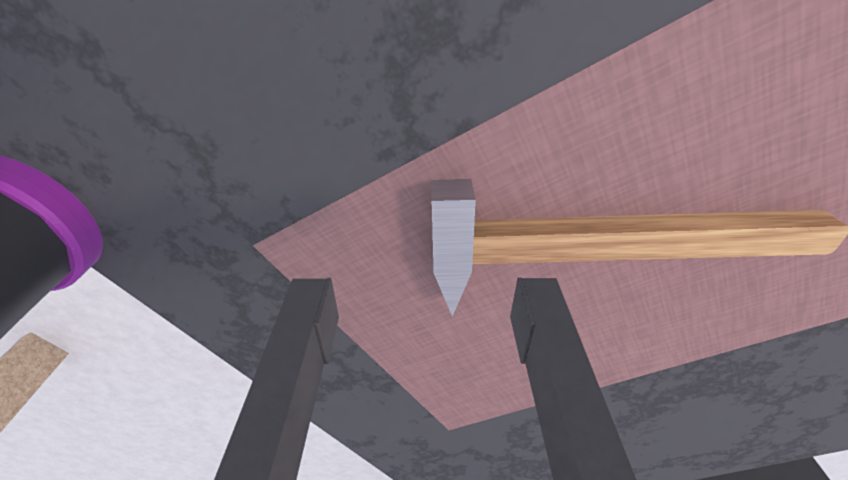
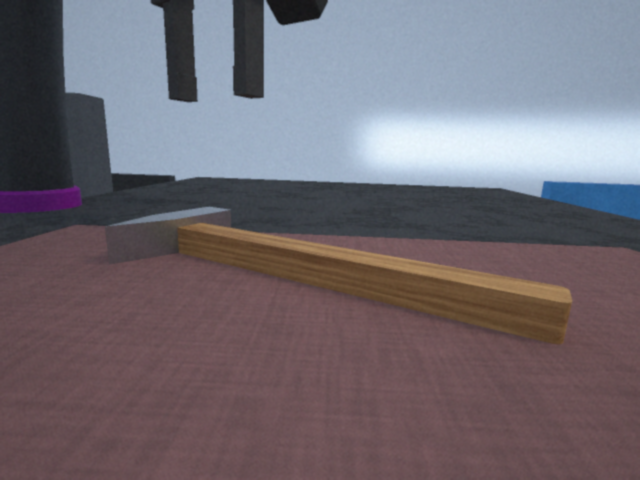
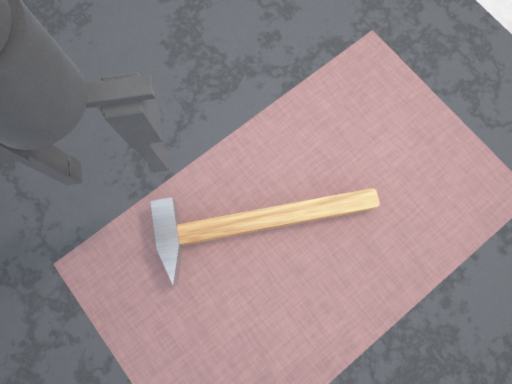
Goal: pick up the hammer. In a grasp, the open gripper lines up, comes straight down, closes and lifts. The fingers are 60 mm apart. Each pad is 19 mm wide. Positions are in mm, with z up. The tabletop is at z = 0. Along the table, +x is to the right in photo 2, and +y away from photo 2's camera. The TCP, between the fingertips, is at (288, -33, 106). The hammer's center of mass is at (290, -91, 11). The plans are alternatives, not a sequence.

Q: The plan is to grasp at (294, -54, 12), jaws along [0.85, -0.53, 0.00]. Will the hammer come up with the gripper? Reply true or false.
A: true

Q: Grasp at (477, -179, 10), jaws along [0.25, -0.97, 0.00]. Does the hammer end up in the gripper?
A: No

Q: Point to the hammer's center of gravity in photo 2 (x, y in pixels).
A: (198, 234)

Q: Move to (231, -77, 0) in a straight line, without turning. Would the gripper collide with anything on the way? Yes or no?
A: Yes

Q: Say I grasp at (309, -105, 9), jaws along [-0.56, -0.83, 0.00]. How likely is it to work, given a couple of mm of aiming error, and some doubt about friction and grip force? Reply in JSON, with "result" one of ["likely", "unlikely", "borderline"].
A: {"result": "likely"}

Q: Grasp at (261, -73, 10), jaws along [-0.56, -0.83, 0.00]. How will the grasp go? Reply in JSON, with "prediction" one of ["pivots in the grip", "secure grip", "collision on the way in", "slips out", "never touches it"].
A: {"prediction": "collision on the way in"}

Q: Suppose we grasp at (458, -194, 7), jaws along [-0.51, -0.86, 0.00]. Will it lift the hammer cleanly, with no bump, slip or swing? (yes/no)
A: no

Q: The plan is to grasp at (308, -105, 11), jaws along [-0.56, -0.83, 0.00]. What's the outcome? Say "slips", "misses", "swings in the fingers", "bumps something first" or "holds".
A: holds

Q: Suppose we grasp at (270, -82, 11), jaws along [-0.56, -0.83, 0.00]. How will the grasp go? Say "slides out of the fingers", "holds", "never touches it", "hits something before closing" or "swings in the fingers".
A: hits something before closing

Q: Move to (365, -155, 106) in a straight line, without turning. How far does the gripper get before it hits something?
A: All the way
